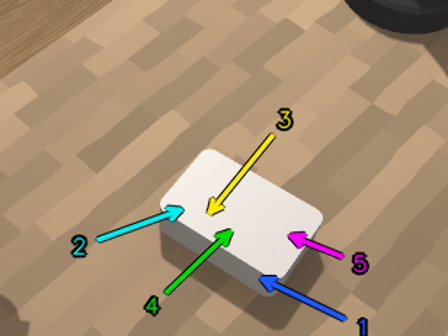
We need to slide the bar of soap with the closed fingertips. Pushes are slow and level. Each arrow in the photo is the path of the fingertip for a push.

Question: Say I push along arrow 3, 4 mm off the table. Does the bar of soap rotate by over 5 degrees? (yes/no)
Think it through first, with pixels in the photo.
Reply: The push goes from (272, 136) to (210, 212).
In the photo, it goes mostly down.
The center of mass is at (238, 221). Projected to the push's height, it's at (236, 227).
The push's line passes left of the center of mass.
Pushing down, left of the center of mass, turns it counterclockwise.
Answer: yes
